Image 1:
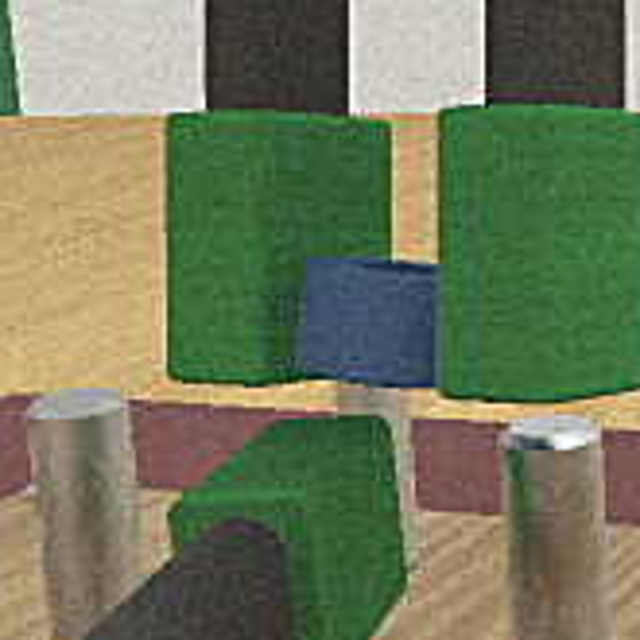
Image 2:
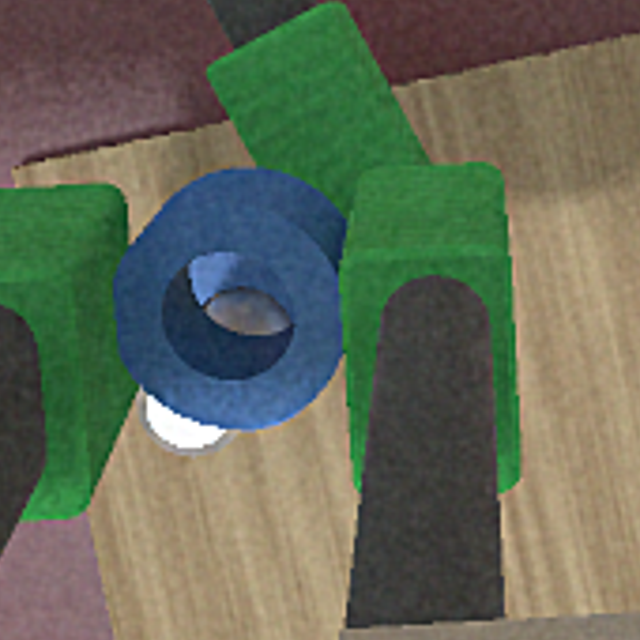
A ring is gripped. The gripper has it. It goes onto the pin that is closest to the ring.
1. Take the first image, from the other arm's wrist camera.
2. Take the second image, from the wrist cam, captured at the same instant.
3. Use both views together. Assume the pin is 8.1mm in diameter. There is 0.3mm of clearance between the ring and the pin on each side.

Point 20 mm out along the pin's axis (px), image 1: (535, 176)

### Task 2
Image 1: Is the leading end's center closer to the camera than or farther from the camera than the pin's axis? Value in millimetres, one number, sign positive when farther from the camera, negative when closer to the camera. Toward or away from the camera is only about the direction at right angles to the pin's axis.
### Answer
-4

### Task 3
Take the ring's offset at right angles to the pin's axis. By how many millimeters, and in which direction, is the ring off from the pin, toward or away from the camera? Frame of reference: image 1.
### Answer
4 mm toward the camera
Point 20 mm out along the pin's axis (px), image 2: (130, 476)
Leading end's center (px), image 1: (401, 374)
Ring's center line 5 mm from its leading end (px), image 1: (408, 308)
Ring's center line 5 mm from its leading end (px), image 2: (237, 300)
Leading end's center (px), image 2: (253, 275)
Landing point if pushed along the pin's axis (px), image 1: (407, 450)
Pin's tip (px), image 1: (549, 425)

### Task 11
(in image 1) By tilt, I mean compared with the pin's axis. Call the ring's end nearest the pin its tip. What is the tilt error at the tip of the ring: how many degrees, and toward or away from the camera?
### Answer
5.6° toward the camera

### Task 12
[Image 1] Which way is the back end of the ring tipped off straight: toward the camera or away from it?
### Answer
The back end is tipped away from the camera.

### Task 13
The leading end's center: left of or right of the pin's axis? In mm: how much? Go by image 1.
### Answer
Left, 11 mm

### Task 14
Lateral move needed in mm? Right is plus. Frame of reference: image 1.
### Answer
11 mm
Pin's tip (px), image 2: (190, 403)
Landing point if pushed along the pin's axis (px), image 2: (266, 261)

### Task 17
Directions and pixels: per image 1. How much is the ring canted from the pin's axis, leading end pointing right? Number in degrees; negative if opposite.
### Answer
-9.4

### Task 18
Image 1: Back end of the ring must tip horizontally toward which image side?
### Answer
Left

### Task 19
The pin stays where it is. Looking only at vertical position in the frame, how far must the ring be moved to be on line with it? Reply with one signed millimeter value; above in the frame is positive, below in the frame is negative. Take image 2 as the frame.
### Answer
-10 mm

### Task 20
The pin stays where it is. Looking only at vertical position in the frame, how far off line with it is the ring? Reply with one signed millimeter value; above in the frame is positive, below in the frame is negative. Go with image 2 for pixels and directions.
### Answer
+10 mm
